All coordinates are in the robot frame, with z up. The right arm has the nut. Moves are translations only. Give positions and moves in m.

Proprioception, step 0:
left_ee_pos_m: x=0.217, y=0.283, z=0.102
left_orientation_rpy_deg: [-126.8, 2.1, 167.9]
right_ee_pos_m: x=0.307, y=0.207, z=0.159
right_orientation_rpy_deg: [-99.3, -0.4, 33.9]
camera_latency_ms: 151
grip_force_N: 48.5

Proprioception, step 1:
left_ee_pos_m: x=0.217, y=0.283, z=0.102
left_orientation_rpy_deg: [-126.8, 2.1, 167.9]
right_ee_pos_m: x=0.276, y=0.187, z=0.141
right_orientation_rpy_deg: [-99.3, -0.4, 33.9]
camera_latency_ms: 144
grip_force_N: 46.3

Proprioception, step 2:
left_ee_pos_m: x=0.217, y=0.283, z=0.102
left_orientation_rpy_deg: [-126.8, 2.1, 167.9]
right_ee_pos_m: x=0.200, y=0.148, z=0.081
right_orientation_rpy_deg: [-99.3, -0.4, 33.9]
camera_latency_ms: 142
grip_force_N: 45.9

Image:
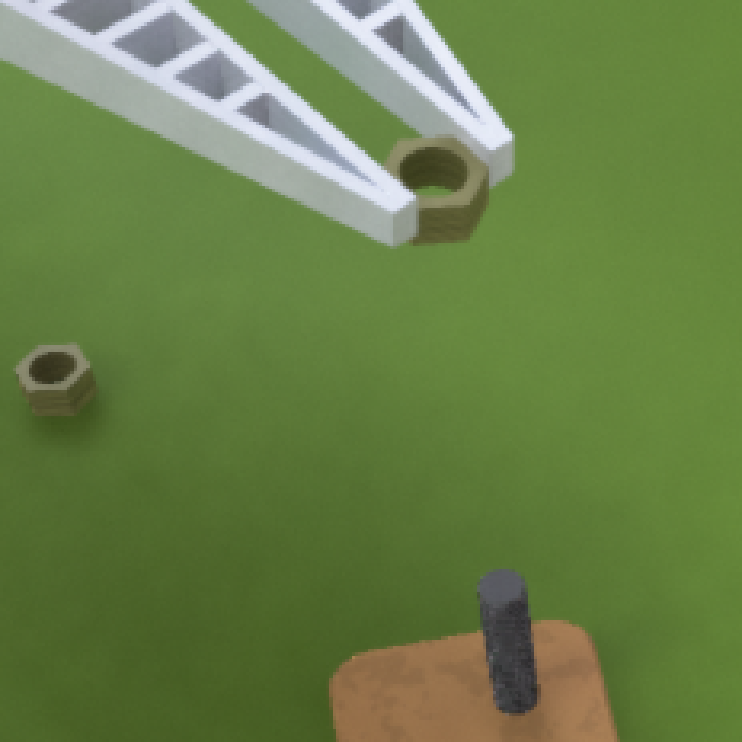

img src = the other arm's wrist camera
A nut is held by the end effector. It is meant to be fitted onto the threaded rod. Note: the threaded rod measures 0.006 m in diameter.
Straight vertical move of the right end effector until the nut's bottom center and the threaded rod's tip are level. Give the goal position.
x=0.200, y=0.148, z=0.028
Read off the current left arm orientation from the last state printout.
[-126.8, 2.1, 167.9]
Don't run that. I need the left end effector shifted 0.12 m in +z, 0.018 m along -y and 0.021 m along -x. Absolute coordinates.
x=0.196, y=0.265, z=0.222
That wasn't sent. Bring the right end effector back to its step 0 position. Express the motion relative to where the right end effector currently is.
x=0.107, y=0.059, z=0.078
